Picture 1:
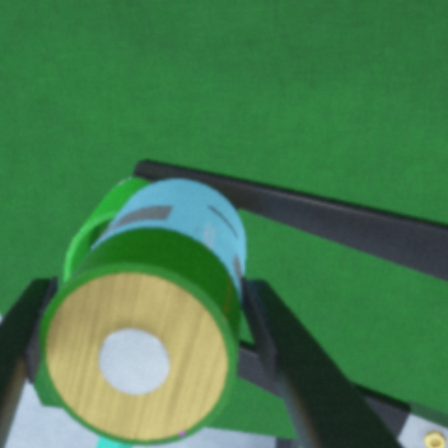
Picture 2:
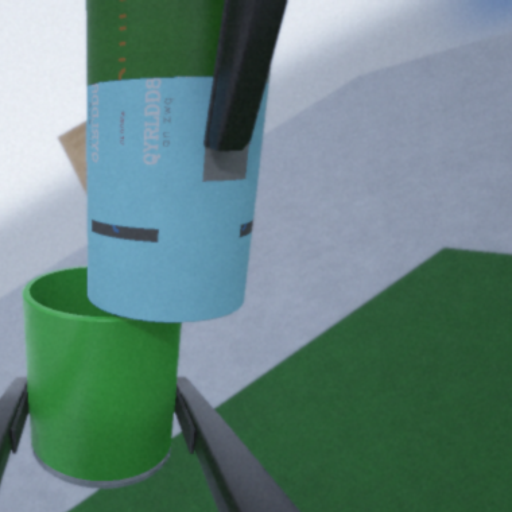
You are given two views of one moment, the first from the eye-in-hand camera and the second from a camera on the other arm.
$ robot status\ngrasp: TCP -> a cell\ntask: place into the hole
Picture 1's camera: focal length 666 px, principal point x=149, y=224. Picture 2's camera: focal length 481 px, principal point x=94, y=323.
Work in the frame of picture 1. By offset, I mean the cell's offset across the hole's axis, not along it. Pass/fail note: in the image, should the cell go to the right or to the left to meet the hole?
To the left

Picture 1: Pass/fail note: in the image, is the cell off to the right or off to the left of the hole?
Off to the right

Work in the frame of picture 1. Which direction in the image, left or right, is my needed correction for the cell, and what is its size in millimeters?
Left, 8 mm

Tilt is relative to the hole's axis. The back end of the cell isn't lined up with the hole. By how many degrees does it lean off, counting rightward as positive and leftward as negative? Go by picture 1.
-2°

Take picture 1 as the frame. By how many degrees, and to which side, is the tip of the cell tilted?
2° to the right

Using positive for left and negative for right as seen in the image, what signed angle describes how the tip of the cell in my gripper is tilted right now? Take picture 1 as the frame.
-2°

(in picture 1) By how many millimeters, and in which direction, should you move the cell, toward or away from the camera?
13 mm away from the camera

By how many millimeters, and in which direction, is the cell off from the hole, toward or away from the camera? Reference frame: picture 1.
13 mm toward the camera
